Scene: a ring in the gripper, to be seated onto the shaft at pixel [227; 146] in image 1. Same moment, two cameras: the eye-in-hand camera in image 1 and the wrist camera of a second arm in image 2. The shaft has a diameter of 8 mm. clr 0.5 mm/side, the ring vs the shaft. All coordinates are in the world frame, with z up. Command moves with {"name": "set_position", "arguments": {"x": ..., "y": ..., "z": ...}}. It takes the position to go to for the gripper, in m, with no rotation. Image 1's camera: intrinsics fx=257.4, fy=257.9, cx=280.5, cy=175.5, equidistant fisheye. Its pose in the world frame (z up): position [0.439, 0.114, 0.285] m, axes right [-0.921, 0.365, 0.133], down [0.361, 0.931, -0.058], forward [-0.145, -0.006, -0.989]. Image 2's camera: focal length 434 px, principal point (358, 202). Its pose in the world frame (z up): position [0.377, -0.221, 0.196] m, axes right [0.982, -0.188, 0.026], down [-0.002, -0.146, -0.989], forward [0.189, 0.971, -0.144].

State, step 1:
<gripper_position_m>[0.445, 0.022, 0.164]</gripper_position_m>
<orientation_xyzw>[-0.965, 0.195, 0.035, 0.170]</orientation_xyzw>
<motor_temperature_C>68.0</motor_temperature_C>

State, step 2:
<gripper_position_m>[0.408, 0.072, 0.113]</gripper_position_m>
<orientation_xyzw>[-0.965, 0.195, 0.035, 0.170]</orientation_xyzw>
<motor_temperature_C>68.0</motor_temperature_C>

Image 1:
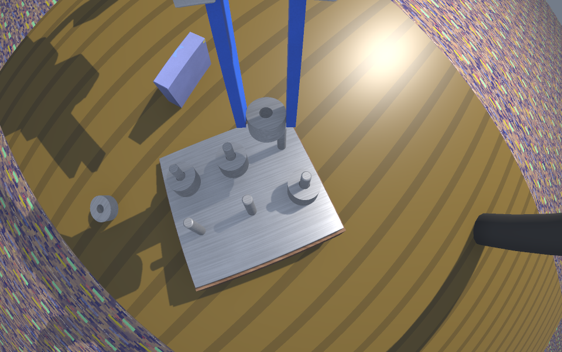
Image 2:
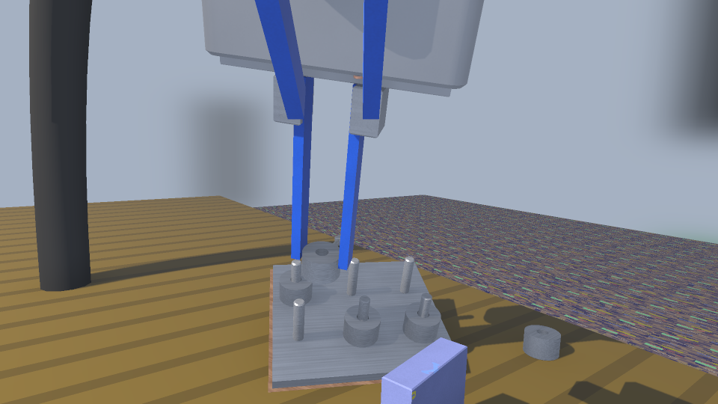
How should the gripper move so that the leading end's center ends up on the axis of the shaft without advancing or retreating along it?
{"name": "set_position", "arguments": {"x": 0.441, "y": 0.065, "z": 0.110}}
